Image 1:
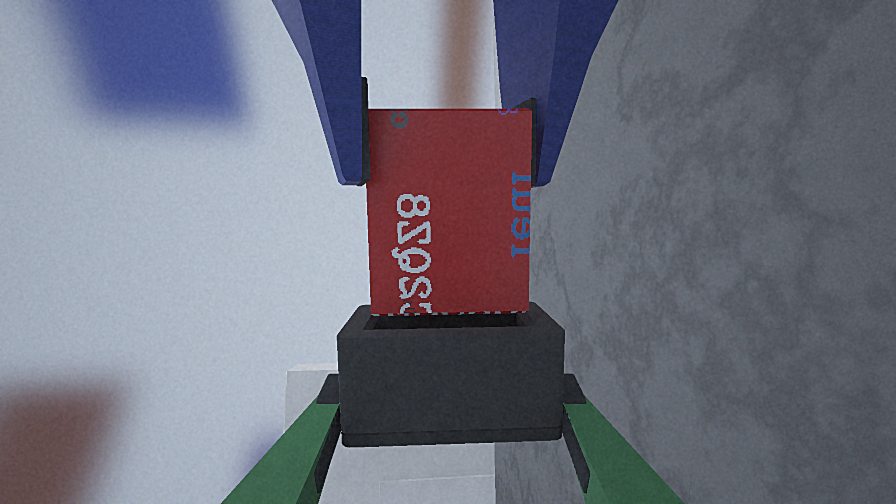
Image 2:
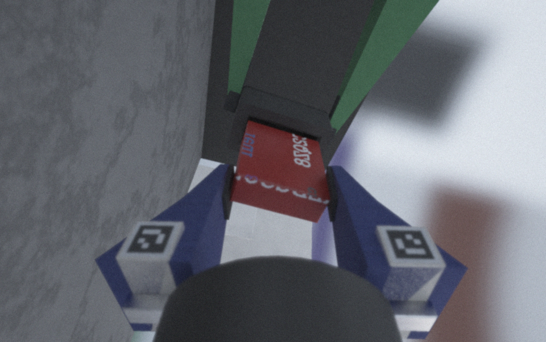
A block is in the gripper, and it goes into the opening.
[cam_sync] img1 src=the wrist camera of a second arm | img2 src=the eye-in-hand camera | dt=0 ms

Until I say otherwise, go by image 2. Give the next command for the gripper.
It's lined up and straight, so push it straight in.
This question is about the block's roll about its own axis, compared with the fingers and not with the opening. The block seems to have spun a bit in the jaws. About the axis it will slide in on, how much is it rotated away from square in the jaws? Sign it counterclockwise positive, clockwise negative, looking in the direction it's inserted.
-18°
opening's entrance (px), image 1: x=449, y=316
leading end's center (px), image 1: x=449, y=307
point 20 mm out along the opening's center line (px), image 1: x=449, y=256
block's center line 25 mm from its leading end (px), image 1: x=448, y=231
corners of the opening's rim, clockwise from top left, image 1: x=379, y=310, x=516, y=307, x=530, y=324, x=370, y=327
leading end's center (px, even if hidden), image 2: x=279, y=142
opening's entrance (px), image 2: x=279, y=139
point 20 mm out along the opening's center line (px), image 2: x=279, y=154
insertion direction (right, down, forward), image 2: [0.02, -0.56, 0.83]
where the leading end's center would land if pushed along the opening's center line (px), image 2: x=279, y=140
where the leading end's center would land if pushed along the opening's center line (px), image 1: x=449, y=316
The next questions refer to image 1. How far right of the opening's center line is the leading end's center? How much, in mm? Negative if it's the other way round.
-0.1
